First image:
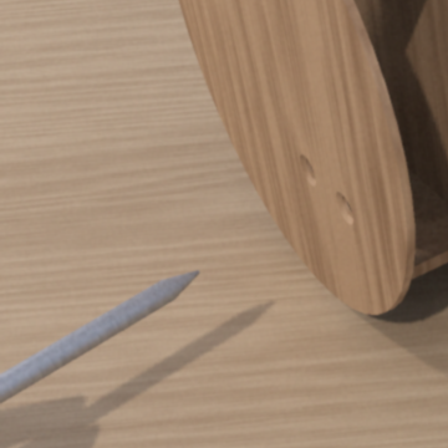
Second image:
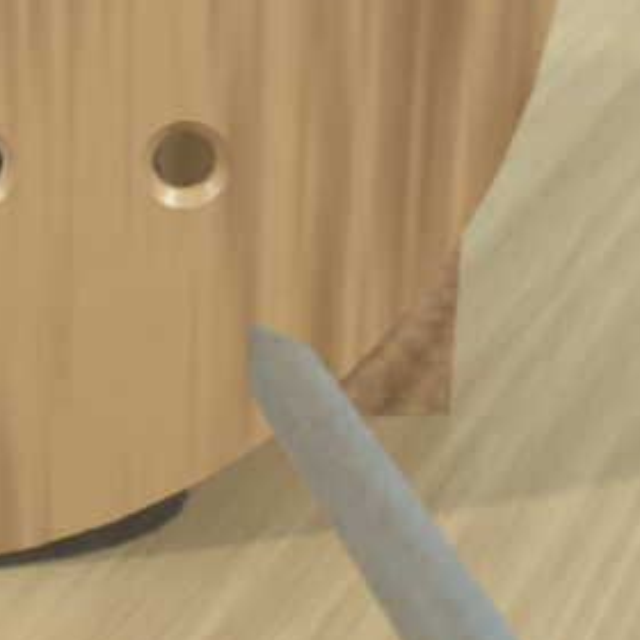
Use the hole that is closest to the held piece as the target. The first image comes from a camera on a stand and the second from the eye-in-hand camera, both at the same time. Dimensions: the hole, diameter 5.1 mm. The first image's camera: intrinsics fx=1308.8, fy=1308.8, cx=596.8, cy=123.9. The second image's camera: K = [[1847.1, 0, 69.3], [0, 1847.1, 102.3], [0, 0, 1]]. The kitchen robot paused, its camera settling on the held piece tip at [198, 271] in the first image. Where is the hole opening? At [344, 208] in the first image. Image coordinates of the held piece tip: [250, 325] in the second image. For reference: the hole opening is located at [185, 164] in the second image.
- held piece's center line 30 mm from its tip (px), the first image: [54, 357]
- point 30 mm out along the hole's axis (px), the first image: [206, 267]
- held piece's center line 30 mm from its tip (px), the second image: [434, 603]
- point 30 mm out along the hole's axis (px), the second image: [232, 322]
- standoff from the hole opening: 31.7 mm
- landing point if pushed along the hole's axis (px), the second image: [196, 158]
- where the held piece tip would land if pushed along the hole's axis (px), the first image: [346, 208]
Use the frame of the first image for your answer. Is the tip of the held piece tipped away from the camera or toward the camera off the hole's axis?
away
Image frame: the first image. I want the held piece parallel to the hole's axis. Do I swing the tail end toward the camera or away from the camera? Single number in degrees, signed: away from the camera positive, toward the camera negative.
6
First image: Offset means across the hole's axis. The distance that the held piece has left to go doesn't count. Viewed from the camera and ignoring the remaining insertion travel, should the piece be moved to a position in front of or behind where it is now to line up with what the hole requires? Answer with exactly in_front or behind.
behind
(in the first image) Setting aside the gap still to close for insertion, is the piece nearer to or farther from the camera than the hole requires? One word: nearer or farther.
nearer
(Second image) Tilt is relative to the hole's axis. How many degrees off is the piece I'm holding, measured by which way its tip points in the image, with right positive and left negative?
-8°
